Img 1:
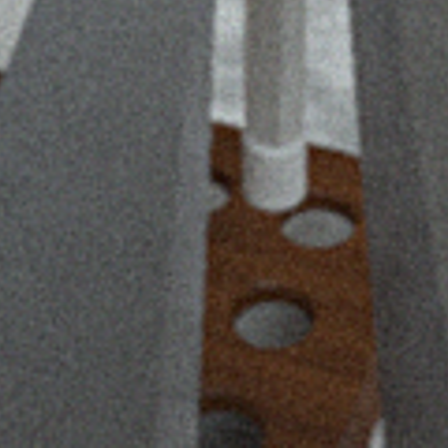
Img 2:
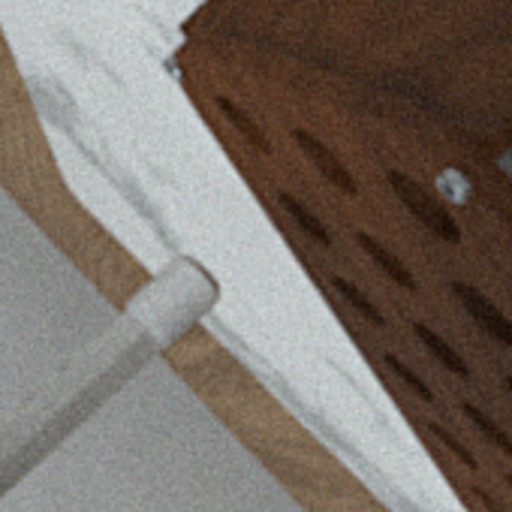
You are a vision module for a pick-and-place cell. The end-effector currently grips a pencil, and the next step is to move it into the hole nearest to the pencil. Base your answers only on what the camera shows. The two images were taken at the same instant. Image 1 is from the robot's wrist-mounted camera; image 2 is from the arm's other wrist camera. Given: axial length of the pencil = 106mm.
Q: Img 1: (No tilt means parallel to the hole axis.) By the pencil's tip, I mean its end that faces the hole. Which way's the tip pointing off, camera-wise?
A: Away from the camera.
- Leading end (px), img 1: [274, 193]
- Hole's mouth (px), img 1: [273, 313]
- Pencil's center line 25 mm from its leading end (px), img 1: [275, 34]
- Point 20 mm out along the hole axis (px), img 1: [273, 189]
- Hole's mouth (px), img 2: [323, 163]
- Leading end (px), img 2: [203, 273]
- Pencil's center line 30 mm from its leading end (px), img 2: [33, 430]
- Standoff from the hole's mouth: 19.9 mm
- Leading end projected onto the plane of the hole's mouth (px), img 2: [325, 163]
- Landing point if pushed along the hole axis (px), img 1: [273, 316]

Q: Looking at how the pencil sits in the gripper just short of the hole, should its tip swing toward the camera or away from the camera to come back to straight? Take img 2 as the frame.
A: Its tip should swing 3° toward the camera.

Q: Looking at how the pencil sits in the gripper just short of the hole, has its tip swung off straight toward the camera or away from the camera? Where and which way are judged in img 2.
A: Its tip has swung 3° away from the camera.
